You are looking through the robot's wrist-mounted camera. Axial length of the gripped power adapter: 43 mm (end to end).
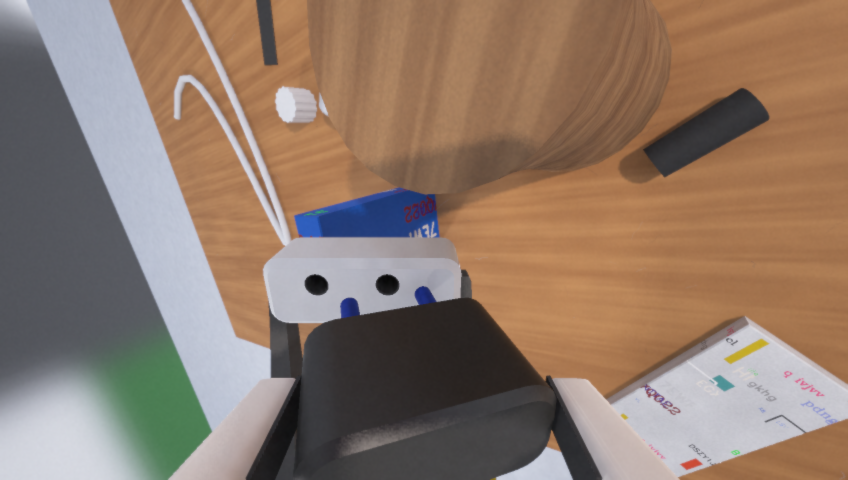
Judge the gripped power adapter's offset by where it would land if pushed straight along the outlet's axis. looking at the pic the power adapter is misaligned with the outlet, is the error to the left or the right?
to the right
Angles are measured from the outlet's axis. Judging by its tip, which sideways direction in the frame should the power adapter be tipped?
Right
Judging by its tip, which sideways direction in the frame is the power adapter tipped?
Left
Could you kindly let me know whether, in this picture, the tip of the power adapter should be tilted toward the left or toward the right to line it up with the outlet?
The tip should be tilted toward the right.
